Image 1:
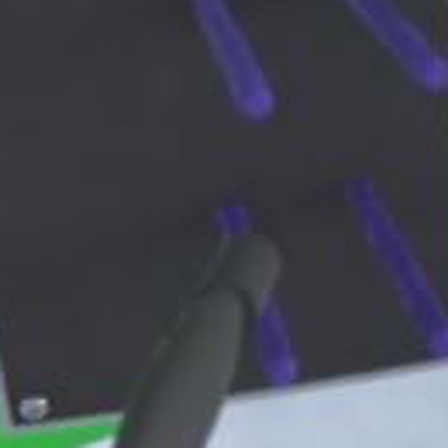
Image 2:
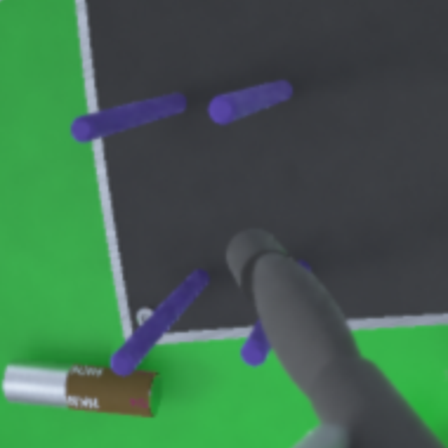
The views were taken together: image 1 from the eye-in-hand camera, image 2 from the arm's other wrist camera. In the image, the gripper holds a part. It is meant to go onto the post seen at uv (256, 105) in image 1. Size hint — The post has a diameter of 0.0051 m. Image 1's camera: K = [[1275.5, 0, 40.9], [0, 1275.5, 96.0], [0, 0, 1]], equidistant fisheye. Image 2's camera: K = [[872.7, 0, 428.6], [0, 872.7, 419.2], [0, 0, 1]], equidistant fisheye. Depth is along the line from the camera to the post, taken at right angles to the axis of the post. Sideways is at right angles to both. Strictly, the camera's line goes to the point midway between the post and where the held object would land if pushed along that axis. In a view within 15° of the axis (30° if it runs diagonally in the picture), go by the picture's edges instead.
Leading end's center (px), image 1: (249, 260)
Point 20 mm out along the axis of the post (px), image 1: (281, 158)
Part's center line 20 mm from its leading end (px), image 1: (216, 327)
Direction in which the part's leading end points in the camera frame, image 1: [0.35, -0.32, 0.88]
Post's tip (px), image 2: (252, 355)
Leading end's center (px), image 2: (252, 254)
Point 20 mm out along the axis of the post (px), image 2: (229, 397)
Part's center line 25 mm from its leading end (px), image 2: (281, 295)
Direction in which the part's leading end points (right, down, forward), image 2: [-0.35, -0.41, 0.84]
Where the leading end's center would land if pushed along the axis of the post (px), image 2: (260, 245)
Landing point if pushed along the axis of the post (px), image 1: (242, 239)
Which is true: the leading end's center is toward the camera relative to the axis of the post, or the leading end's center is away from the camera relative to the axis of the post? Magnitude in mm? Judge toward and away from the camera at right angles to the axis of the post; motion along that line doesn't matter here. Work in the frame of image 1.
Away, 19.1 mm
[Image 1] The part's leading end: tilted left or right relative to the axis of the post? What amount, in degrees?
Right, 19.2 degrees
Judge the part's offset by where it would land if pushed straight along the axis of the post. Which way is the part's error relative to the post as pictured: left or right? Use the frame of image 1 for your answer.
Left
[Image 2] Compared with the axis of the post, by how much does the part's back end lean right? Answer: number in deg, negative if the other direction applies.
20.7
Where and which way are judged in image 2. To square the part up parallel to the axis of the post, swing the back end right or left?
Left
